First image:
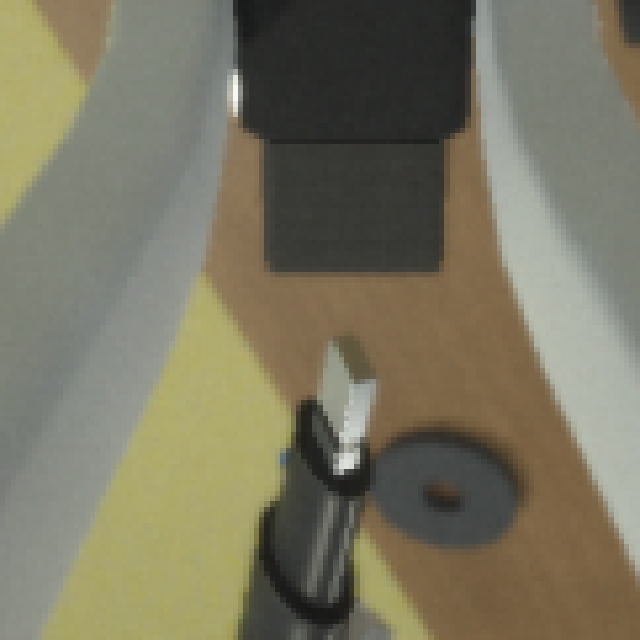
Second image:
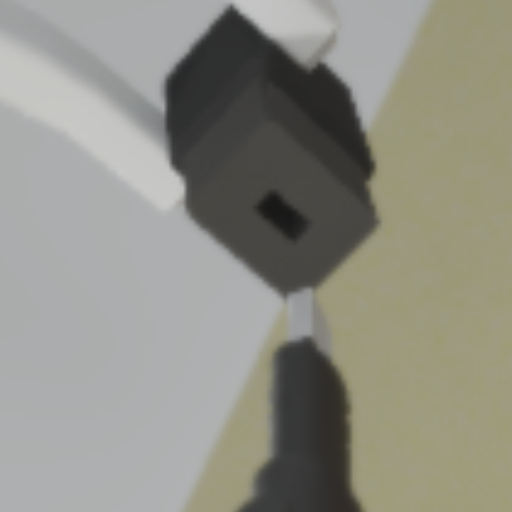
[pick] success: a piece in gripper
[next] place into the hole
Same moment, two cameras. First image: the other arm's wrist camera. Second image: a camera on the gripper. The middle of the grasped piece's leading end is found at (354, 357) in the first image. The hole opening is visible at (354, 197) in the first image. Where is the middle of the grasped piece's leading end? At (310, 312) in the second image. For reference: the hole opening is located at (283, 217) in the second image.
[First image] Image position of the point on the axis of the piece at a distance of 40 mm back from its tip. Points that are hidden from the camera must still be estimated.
(295, 608)
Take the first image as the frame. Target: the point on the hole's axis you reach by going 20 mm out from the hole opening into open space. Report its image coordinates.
(354, 360)
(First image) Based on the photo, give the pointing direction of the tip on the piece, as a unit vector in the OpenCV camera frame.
[0.15, -0.80, -0.58]
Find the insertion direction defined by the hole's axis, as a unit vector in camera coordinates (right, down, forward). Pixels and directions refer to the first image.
[0.00, -0.82, -0.58]
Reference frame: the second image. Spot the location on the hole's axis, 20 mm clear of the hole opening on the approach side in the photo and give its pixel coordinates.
(300, 300)
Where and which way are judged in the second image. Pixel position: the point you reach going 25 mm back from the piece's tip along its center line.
(310, 473)
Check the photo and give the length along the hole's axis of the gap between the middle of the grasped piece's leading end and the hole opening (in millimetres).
21.0 mm
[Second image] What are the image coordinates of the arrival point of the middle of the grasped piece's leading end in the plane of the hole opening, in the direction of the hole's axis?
(291, 224)
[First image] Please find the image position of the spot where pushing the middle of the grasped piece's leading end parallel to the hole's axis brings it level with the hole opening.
(354, 187)
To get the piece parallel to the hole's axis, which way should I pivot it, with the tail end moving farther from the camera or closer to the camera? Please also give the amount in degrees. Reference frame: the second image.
Closer, 6°
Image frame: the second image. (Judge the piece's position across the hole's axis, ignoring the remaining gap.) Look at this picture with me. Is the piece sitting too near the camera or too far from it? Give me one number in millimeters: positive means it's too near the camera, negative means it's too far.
-1.0 mm
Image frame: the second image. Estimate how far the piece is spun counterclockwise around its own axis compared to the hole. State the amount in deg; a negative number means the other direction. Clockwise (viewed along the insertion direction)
-24
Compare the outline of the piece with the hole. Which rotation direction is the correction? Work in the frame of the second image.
Counterclockwise
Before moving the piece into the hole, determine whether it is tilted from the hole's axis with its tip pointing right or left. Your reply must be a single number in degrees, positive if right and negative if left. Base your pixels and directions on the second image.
7
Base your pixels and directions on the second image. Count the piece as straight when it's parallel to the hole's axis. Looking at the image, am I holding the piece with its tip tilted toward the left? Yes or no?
No
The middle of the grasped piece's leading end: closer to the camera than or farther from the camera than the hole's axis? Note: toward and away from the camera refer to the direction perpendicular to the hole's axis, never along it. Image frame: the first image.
Farther
